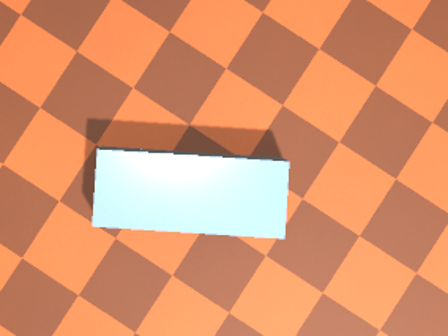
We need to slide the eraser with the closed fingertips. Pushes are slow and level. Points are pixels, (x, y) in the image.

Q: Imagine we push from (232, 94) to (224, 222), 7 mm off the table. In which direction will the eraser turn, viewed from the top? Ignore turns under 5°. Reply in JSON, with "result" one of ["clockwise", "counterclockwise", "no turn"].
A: {"result": "clockwise"}
